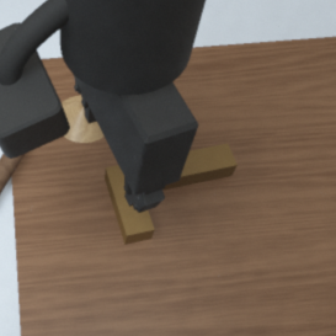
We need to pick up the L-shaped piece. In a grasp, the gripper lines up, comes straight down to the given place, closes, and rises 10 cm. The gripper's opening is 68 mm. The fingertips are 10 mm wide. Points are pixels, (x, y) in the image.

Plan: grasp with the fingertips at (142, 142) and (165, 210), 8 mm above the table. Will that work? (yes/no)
yes
